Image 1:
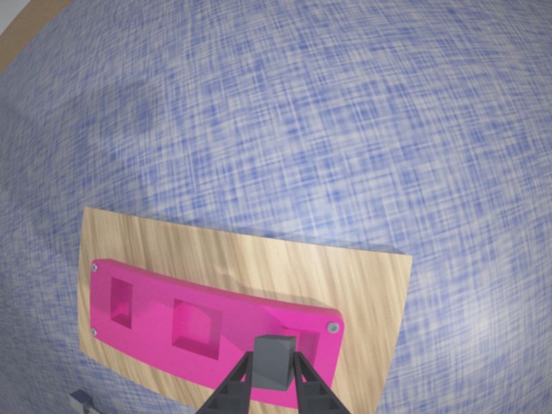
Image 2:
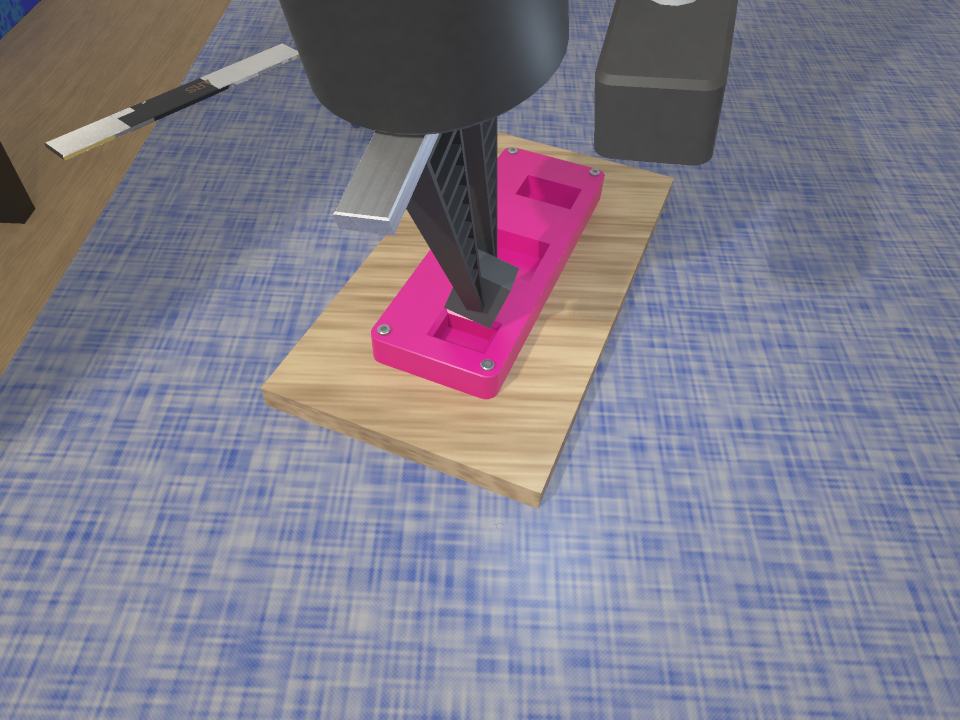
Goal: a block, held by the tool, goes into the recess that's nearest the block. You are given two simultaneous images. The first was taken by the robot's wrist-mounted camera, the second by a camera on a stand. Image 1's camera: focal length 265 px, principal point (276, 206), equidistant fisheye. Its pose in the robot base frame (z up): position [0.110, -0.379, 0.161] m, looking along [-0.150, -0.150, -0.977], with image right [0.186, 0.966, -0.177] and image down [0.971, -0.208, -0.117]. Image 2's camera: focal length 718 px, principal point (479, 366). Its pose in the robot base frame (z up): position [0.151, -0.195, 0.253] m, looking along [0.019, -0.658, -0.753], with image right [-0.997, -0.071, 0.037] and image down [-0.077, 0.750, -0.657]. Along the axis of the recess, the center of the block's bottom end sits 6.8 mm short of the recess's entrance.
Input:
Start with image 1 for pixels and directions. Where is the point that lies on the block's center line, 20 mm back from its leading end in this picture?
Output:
(272, 363)
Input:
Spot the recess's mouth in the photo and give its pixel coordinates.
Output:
(296, 353)
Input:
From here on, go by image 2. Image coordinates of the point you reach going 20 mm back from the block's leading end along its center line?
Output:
(487, 275)
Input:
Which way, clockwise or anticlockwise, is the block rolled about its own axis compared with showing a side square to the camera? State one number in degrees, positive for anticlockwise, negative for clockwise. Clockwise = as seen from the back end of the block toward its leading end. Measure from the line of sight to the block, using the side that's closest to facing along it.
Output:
+2
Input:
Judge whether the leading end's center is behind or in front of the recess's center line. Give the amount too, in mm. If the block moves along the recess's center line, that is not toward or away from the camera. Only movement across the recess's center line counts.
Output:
behind, 6.0 mm
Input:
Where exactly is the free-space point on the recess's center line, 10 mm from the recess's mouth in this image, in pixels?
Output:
(465, 311)
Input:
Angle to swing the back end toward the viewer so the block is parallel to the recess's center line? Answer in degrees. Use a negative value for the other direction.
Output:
-4
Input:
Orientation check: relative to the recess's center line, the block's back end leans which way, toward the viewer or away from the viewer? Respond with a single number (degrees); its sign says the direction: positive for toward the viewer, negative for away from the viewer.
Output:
+4
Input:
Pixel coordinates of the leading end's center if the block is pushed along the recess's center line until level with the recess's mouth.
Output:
(471, 319)
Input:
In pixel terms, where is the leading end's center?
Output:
(471, 307)
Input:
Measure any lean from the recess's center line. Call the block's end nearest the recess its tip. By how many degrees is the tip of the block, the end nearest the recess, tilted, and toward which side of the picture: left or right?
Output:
17° to the left
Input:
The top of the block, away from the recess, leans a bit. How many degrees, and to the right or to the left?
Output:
17° to the right
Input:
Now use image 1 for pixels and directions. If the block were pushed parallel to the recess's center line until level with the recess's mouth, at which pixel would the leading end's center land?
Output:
(282, 350)
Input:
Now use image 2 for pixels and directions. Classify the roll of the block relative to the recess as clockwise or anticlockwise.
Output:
anticlockwise
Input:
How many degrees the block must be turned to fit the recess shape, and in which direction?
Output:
7° clockwise
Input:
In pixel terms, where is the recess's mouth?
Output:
(464, 329)
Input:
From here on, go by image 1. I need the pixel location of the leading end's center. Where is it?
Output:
(280, 356)
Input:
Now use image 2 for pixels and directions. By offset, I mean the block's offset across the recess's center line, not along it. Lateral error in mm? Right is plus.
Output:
2.6 mm
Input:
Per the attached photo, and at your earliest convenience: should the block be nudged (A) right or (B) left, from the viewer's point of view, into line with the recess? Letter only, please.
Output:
B
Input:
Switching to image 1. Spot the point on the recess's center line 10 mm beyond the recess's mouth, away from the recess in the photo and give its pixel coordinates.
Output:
(293, 362)
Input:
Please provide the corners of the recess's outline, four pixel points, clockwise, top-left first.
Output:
(283, 330), (315, 335), (307, 374), (277, 369)
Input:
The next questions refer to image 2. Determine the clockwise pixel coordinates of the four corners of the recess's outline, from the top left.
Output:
(447, 309), (496, 325), (482, 349), (432, 333)
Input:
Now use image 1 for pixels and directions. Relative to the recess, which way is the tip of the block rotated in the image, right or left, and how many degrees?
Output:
Right, 5 degrees
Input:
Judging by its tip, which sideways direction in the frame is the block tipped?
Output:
Right
